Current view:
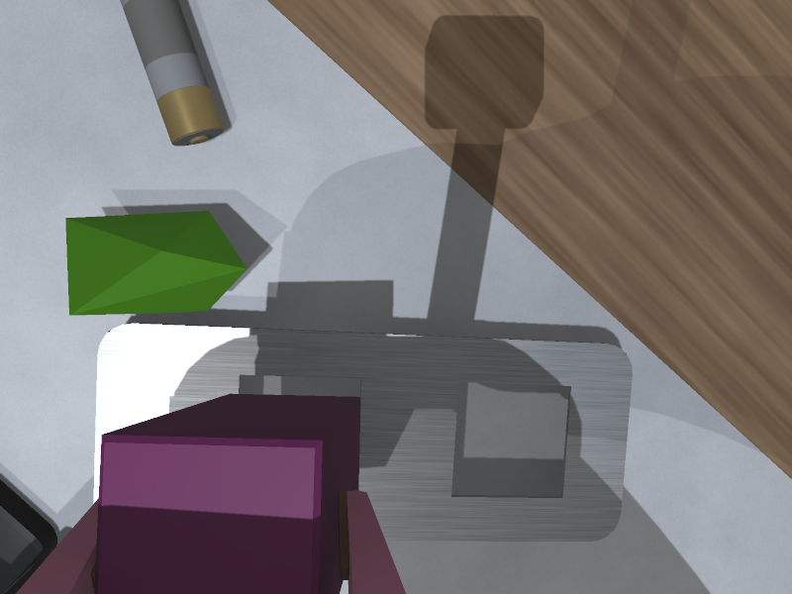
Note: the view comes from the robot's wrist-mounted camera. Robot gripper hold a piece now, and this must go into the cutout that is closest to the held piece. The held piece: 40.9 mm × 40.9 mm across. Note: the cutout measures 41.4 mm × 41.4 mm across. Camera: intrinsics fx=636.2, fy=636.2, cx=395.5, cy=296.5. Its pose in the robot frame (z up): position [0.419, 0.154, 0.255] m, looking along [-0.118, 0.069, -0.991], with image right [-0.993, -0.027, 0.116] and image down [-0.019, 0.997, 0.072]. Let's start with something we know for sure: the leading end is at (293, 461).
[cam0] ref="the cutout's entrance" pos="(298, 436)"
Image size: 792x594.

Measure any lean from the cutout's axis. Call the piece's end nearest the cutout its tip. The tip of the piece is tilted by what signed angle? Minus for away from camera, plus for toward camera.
-6°
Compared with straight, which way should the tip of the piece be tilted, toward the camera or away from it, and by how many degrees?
Toward the camera, 6°
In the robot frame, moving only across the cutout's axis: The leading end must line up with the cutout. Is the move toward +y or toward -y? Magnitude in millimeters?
1 mm -y
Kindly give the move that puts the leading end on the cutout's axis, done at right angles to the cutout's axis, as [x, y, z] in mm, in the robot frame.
[-0.5, -1.5, 0.0]
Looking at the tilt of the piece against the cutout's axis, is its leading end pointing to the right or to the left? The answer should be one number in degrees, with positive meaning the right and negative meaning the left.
9
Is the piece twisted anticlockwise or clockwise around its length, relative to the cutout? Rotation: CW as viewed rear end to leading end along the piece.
Anticlockwise
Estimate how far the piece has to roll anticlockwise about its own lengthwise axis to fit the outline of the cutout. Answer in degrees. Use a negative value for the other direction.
-2
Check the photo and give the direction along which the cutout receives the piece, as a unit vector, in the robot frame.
[0.00, 0.00, -1.00]
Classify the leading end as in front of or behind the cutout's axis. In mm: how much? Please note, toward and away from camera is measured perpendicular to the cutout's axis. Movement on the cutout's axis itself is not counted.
2 mm behind
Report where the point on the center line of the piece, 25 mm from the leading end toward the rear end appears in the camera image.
(276, 479)
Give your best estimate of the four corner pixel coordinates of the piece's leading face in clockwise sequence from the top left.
(234, 397), (357, 400), (354, 526), (230, 522)
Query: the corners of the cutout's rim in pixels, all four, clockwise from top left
(239, 374), (361, 378), (355, 495), (234, 494)
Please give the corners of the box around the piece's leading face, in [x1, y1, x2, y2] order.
[230, 397, 357, 526]
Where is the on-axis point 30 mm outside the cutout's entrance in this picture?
(294, 465)
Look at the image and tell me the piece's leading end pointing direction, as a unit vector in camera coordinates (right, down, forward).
[0.03, 0.06, 1.00]
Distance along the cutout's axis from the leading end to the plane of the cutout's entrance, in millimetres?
22 mm
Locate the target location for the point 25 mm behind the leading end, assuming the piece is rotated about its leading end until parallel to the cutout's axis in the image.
(290, 491)
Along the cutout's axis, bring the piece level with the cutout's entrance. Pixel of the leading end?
(296, 440)
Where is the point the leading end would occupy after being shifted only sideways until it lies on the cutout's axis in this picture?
(295, 456)
